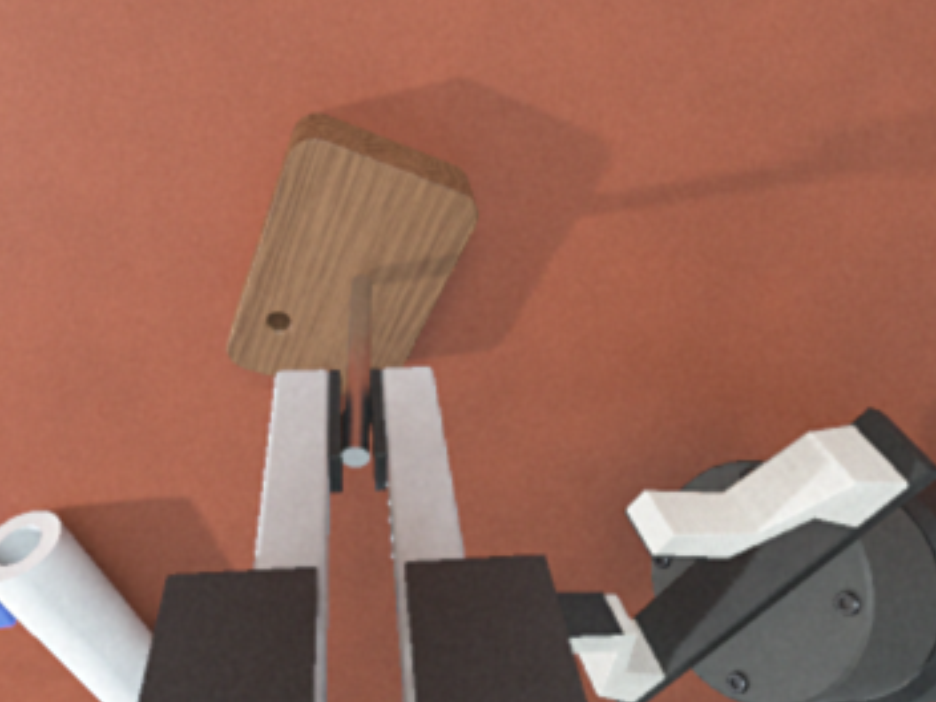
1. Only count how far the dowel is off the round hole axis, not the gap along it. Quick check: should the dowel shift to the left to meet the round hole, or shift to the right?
It should shift to the left.

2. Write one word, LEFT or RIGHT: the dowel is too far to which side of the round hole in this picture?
RIGHT

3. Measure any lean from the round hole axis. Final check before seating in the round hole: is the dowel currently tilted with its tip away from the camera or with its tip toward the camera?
It is tilted with its tip 4° toward the camera.

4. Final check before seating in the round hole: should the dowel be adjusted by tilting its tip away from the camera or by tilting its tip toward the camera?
It should be adjusted by tilting its tip 4° away from the camera.

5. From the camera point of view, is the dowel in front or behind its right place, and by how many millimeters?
In front, 14.8 mm

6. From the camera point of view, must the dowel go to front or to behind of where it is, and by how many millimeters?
To behind, 14.8 mm
